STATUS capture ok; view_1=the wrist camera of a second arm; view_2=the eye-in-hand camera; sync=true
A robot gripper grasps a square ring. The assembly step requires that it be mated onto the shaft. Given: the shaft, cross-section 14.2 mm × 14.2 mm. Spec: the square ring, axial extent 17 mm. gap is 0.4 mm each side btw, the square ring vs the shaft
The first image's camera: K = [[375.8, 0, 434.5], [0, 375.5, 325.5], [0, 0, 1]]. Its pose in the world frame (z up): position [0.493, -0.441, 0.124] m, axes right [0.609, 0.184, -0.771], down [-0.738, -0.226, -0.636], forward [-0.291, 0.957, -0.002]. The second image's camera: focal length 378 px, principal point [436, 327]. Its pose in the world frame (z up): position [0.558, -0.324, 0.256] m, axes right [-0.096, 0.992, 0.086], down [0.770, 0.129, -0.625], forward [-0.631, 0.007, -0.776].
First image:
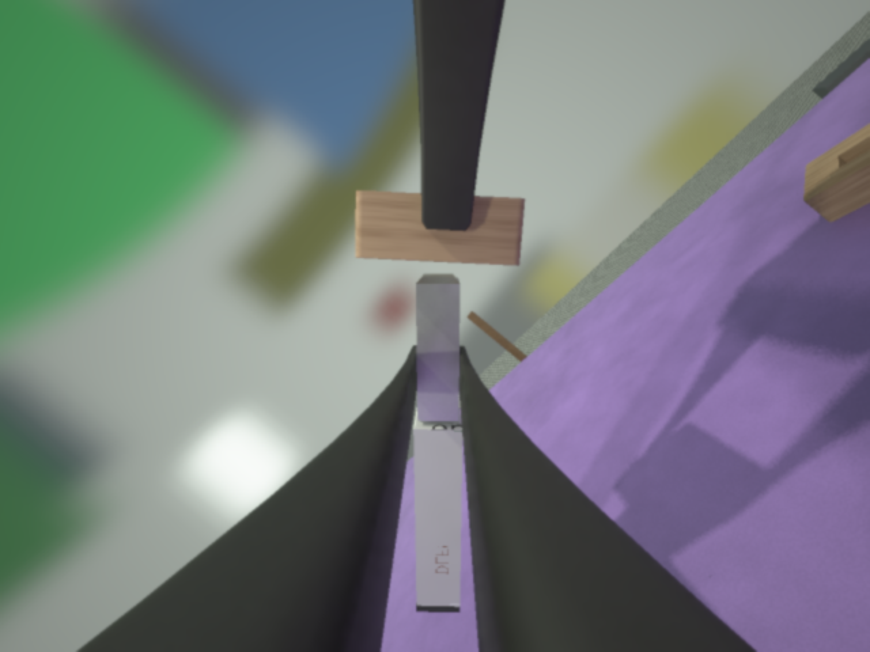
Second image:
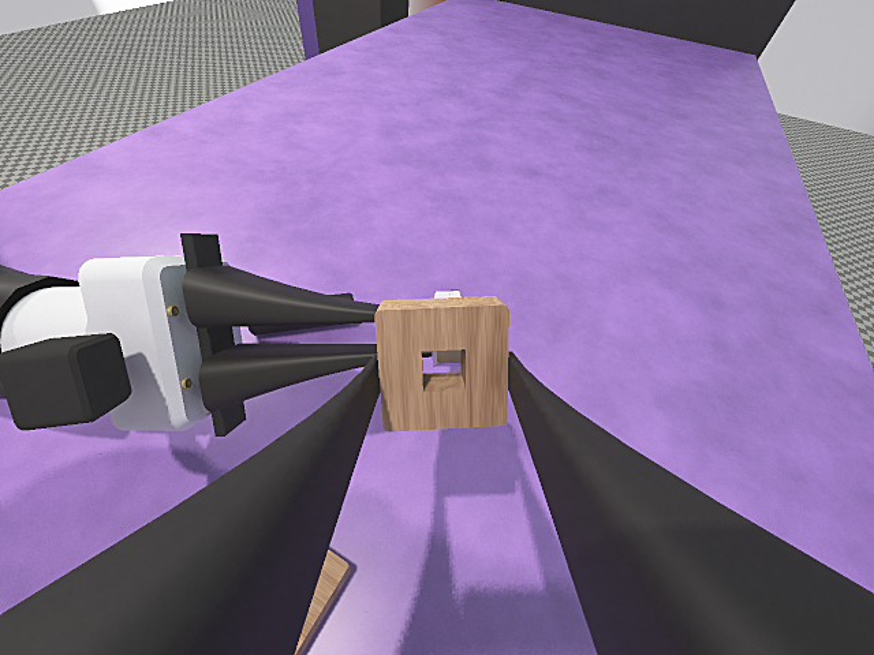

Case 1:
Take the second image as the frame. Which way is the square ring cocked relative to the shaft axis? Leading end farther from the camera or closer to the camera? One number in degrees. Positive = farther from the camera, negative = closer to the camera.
-2.7
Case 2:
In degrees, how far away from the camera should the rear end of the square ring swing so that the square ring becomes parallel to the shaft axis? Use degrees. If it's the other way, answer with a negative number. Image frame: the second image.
-2.7
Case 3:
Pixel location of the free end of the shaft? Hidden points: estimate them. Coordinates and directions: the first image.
[438, 275]
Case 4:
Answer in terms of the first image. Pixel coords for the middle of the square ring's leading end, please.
[438, 262]
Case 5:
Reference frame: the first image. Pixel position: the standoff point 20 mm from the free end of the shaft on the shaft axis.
[438, 213]
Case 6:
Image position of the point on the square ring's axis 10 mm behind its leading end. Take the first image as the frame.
[439, 230]
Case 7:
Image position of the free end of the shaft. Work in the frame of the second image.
[449, 350]
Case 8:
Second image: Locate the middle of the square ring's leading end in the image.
[441, 354]
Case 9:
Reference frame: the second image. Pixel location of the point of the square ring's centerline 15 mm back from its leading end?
[443, 368]
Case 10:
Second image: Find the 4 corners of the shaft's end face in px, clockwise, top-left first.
[436, 338], [462, 338], [462, 362], [437, 363]
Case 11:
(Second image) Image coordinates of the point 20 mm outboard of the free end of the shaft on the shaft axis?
[450, 366]
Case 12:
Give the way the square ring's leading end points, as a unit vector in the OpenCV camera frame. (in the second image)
[-0.04, -0.26, 0.96]
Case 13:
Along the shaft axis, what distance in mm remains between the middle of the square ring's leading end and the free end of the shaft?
5 mm
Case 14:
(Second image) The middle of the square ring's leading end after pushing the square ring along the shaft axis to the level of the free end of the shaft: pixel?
[441, 351]
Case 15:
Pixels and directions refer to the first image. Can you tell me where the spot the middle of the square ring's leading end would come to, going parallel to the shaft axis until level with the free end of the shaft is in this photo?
[438, 276]
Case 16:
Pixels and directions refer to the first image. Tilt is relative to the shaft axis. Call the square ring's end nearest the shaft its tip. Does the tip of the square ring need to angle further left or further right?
Further right
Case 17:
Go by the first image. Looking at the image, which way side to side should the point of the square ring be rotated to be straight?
Right
